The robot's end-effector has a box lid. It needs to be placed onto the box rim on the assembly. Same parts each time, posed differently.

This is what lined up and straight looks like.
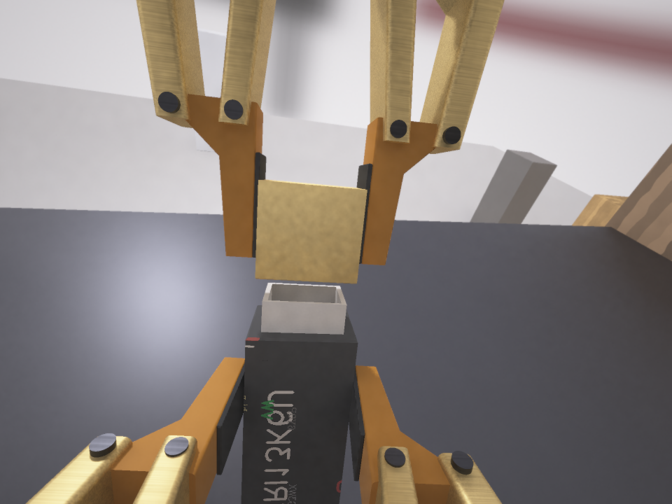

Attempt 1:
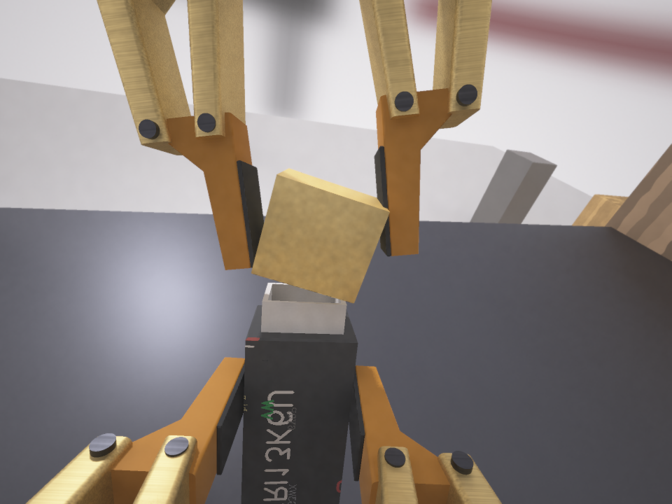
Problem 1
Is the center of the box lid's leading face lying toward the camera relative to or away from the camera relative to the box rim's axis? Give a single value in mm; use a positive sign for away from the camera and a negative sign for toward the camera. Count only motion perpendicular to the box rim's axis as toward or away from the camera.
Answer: -5
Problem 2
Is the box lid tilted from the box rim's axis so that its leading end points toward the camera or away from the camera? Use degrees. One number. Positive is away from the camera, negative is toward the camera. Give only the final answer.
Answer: 7
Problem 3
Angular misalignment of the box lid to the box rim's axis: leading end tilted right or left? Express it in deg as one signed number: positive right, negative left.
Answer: -13
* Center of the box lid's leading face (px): (306, 274)
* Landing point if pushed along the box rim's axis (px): (304, 298)
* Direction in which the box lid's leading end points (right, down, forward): [-0.31, 0.90, 0.31]

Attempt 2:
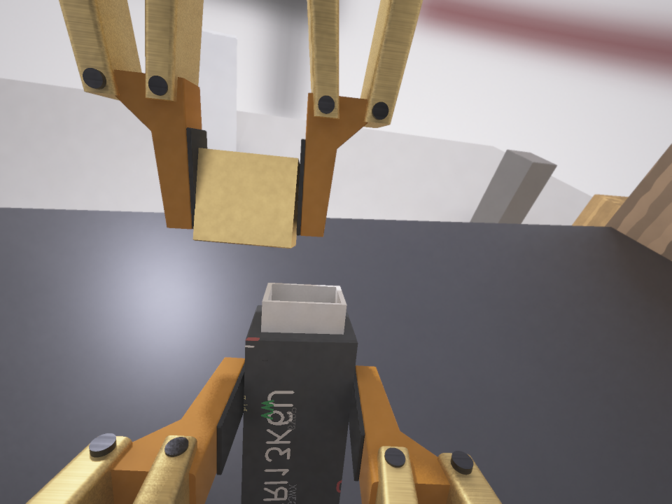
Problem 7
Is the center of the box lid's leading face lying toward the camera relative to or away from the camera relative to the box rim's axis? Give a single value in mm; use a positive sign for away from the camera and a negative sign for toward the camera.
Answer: 10
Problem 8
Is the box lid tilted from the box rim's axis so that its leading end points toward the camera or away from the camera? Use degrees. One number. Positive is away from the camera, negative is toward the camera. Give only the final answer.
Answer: -10
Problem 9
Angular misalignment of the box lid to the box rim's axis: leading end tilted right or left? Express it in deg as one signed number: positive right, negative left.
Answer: -2
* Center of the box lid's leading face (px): (249, 243)
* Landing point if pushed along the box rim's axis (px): (248, 281)
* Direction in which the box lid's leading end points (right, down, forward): [-0.09, 0.99, 0.05]

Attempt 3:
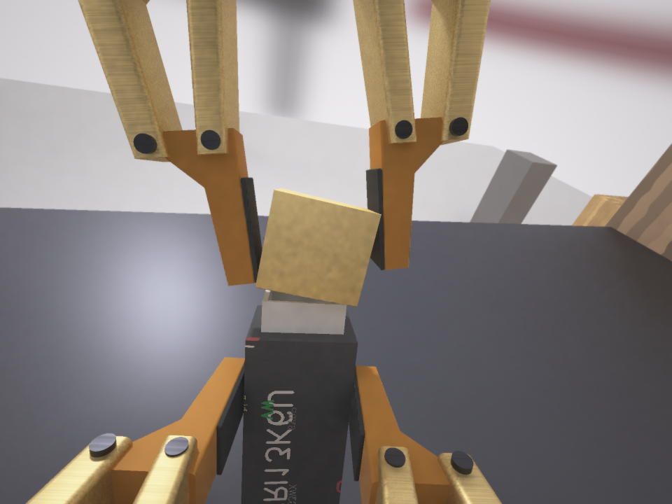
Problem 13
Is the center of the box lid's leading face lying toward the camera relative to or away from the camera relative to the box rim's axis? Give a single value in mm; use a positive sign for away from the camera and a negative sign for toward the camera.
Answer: -3
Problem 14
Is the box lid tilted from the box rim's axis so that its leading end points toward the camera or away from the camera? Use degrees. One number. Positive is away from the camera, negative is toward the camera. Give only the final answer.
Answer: -1
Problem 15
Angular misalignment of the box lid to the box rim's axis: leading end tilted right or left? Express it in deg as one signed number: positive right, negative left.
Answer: -8
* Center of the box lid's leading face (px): (307, 286)
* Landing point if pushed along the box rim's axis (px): (306, 296)
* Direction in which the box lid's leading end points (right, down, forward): [-0.23, 0.95, 0.20]

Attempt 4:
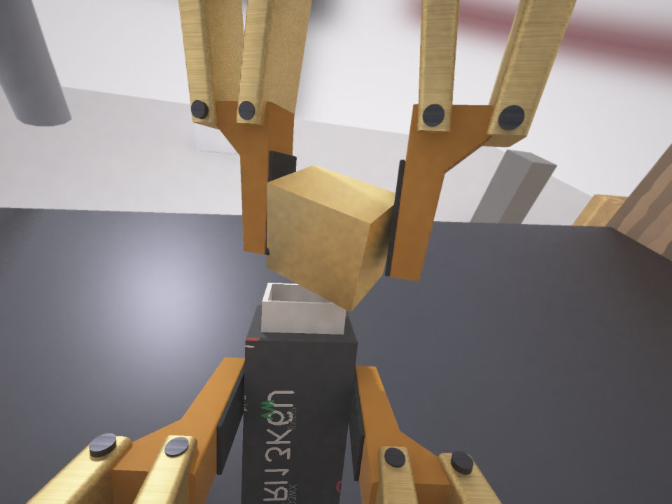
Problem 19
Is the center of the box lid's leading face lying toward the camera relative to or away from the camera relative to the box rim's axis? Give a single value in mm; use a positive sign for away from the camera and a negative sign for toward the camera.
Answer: -4
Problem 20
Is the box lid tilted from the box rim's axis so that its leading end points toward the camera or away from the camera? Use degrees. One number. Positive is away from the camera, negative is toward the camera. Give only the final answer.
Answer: 21
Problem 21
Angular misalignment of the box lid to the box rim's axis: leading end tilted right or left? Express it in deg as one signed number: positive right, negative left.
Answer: -2
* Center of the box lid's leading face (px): (325, 272)
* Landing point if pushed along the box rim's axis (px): (323, 298)
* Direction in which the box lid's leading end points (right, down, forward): [-0.13, 0.82, 0.56]

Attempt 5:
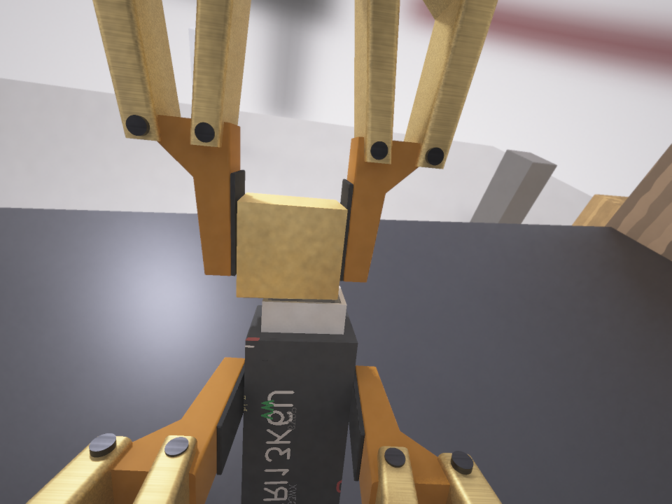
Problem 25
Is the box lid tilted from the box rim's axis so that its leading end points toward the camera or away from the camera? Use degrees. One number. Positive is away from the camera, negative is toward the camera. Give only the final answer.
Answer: 3
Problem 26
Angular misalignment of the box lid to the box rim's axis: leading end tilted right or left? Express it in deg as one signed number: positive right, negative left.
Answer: 0
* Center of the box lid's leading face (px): (288, 285)
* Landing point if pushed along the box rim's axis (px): (287, 291)
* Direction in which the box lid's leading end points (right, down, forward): [-0.10, 0.95, 0.28]

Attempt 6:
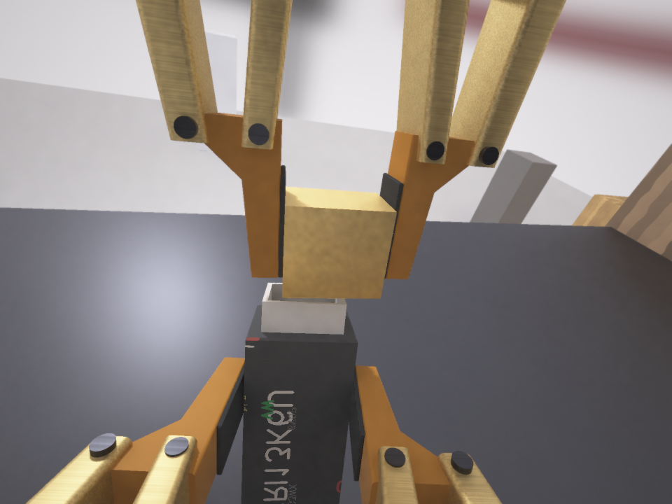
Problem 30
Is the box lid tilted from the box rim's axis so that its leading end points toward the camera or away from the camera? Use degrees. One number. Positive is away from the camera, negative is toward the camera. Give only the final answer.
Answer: 11
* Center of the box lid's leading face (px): (328, 281)
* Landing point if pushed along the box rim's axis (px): (327, 294)
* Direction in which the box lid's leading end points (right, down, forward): [-0.10, 0.91, 0.41]

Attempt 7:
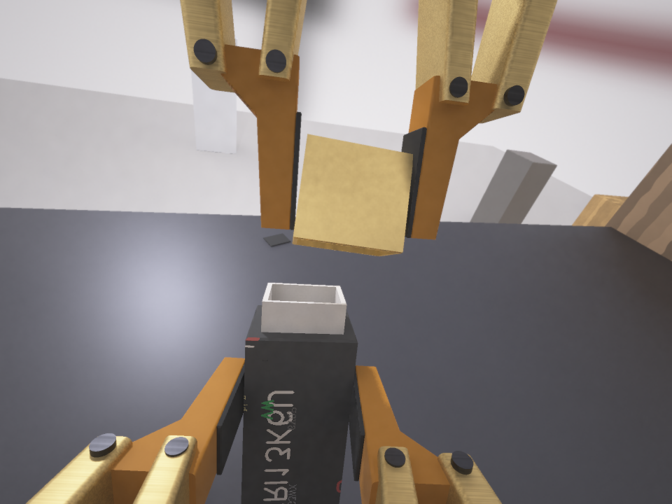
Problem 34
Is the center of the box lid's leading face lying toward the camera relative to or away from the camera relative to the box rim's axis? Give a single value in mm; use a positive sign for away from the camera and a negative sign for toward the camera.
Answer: -7
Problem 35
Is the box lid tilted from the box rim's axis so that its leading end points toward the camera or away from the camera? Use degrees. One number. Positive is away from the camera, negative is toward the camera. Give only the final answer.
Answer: -17
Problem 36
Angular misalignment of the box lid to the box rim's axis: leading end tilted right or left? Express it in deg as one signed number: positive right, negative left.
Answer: -3
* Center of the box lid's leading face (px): (342, 248)
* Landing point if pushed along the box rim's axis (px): (337, 303)
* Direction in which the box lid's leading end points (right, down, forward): [-0.13, 0.99, -0.07]
